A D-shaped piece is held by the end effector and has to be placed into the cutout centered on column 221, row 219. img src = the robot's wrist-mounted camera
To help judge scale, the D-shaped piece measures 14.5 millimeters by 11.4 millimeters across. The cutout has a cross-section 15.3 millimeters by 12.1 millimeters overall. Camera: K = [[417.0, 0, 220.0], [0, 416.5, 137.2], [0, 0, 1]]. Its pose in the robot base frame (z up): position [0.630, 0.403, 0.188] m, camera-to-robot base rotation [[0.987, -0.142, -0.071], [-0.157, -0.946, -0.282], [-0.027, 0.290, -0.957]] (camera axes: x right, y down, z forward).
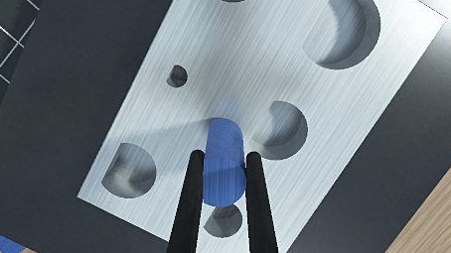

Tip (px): (221, 138)
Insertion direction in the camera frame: [0.03, -0.29, 0.96]
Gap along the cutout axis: 1.9 mm
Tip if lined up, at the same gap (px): (221, 222)
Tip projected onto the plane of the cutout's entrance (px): (221, 136)
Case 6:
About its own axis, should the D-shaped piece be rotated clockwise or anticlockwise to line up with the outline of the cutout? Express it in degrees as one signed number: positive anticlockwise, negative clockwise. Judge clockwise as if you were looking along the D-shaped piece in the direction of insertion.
-27.4
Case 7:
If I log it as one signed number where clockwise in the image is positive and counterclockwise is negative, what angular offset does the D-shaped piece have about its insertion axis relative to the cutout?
-27.4°
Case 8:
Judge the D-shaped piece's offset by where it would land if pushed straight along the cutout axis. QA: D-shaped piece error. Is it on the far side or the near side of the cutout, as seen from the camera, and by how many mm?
Near side, 31.8 mm
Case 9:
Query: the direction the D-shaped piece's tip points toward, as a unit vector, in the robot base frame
[0.00, 0.04, -1.00]
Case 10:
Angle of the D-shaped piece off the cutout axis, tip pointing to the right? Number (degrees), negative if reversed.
-0.4
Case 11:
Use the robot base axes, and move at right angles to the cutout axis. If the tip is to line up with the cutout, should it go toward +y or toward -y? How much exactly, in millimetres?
31.5 mm -y
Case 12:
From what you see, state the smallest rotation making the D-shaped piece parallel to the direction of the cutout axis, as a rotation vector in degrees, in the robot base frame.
[-2, 0, 0]
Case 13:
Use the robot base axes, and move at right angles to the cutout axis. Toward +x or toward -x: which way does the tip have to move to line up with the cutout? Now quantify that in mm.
4.9 mm -x
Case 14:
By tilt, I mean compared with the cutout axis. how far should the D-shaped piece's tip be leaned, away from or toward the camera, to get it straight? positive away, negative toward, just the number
+2.3°
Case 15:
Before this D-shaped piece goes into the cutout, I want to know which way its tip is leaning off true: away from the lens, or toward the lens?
Toward the lens
